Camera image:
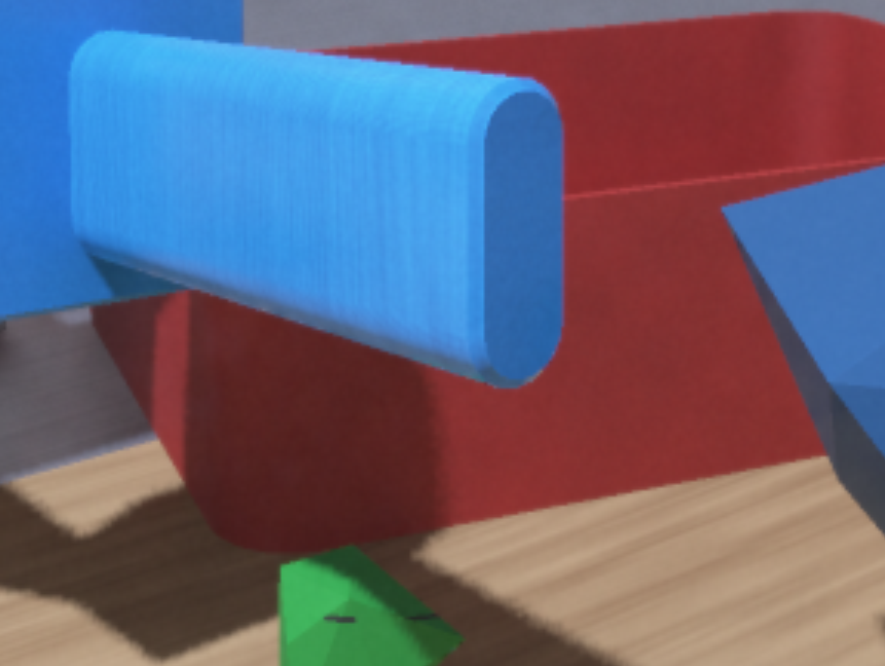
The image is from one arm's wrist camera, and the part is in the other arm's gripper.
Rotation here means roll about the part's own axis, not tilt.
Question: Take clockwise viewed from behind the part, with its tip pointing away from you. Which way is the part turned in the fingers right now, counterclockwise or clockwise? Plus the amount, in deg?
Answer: 8.7° counterclockwise
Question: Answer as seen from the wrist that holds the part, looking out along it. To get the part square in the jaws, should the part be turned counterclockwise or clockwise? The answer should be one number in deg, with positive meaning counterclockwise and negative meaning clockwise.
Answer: -8.7
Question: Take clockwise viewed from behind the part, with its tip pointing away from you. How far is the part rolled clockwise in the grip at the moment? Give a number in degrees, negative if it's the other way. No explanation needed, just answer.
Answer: -8.7
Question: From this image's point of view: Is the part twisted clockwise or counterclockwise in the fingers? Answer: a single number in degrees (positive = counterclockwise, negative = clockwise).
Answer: -8.7
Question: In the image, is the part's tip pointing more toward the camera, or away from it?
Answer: Toward
